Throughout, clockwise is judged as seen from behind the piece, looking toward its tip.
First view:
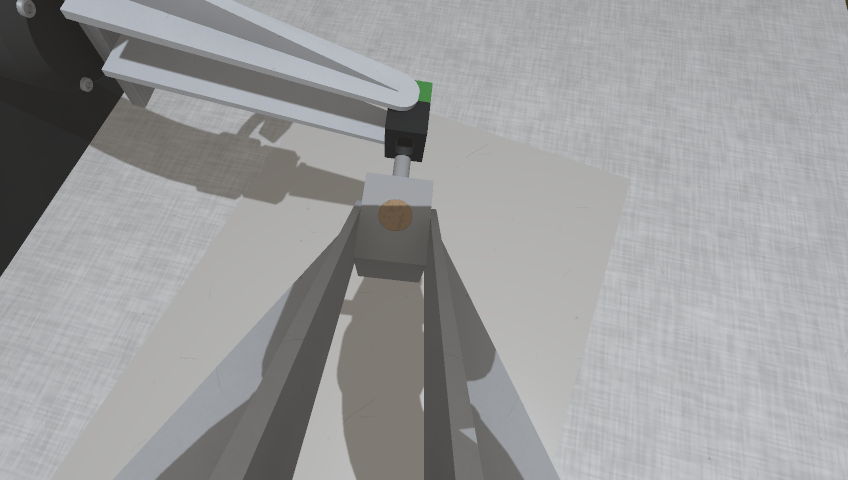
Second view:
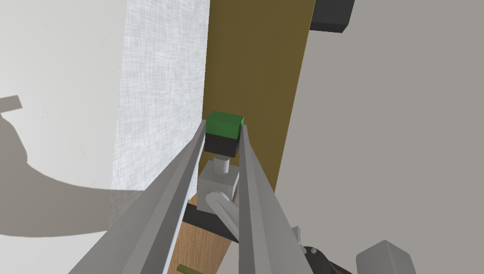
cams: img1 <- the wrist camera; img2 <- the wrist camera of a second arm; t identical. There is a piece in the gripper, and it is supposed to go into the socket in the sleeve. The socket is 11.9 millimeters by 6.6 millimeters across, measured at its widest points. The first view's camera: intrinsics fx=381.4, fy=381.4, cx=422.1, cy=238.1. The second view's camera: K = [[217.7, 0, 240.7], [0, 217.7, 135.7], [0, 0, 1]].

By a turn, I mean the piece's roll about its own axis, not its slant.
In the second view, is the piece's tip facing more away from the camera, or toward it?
toward
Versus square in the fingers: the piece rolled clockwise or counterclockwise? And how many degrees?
0.0°
